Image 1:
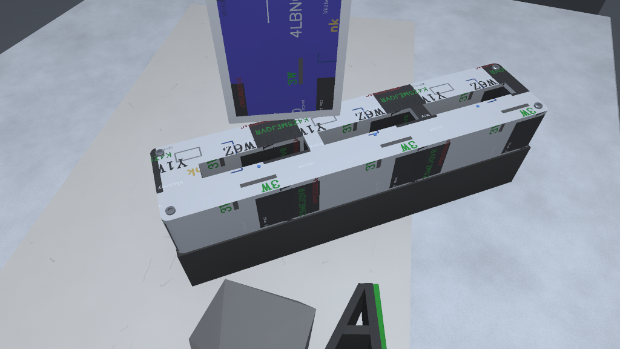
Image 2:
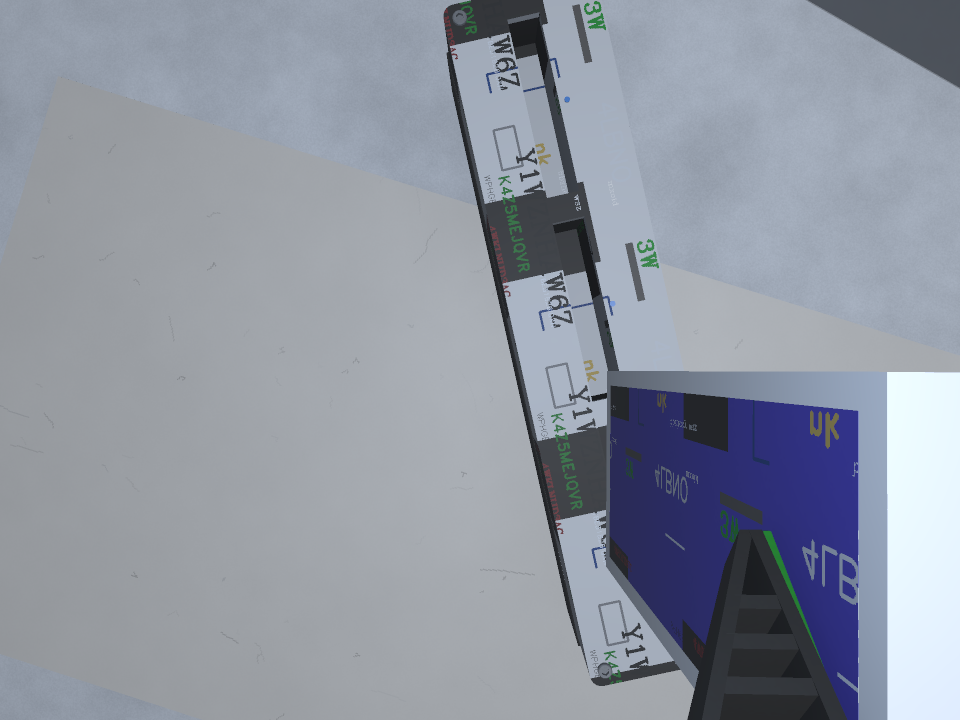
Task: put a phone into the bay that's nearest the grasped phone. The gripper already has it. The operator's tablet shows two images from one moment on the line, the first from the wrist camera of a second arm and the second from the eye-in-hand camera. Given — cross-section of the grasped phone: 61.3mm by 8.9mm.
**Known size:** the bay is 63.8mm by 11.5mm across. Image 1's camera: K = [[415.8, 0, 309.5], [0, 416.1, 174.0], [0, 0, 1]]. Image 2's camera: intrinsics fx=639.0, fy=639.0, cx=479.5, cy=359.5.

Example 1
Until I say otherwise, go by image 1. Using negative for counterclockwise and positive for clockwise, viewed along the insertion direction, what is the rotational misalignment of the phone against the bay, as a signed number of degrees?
+13°
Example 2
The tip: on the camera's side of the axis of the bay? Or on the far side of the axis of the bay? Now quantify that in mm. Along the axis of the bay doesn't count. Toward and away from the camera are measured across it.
8.9 mm to the far side
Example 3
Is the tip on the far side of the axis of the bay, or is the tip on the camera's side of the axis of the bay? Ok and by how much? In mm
8.9 mm to the far side
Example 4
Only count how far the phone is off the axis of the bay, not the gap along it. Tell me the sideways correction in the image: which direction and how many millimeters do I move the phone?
Left, 19.4 mm
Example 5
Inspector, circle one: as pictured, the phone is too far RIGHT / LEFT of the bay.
Right
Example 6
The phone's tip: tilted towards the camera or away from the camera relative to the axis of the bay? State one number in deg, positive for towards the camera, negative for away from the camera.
-2
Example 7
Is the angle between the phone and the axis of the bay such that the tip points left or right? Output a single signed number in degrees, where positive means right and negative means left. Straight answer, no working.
-1
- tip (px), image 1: [284, 114]
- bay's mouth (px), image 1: [254, 156]
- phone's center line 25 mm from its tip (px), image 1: [282, 78]
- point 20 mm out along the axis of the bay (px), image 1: [250, 131]
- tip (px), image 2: [620, 468]
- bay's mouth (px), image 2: [633, 512]
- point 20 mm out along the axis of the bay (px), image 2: [647, 528]
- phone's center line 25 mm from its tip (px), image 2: [642, 482]
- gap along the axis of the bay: 21.9 mm
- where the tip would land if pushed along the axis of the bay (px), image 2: [607, 457]
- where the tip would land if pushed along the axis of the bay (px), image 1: [286, 141]
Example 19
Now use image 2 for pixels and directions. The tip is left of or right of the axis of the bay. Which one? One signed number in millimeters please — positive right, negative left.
-9.1
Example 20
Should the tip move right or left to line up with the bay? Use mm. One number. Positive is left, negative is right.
-9.1
